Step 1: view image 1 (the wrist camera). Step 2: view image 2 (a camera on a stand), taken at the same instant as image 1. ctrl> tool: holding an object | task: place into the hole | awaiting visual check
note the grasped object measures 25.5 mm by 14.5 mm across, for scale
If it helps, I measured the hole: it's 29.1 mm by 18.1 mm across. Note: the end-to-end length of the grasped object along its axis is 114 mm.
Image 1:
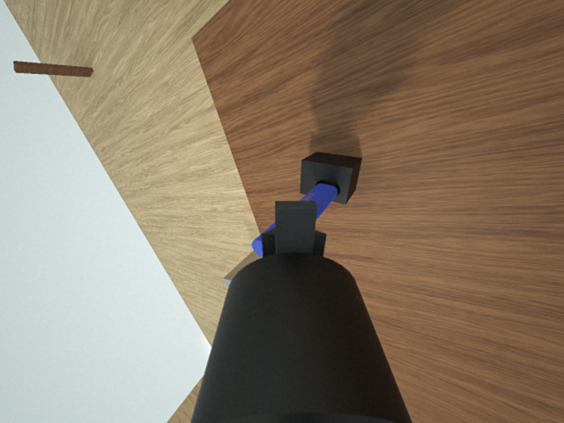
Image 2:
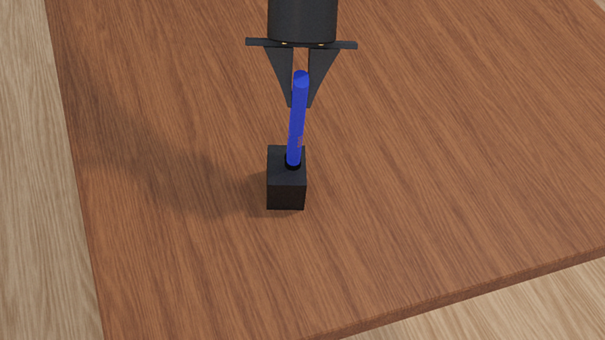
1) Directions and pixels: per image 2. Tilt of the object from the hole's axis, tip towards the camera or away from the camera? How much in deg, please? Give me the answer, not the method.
0°
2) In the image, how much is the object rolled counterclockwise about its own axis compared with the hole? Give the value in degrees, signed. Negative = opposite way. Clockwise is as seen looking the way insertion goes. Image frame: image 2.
0
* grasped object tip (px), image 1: [326, 190]
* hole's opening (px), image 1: [327, 188]
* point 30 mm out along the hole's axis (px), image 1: [317, 198]
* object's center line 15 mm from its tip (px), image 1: [321, 195]
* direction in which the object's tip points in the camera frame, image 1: [0.52, -0.44, 0.73]
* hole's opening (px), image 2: [292, 160]
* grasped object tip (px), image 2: [293, 156]
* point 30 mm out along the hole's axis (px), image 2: [294, 142]
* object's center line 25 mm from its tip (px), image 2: [294, 141]
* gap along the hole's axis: 6 mm
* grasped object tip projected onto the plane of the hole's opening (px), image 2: [292, 160]
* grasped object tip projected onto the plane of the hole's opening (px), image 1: [328, 188]
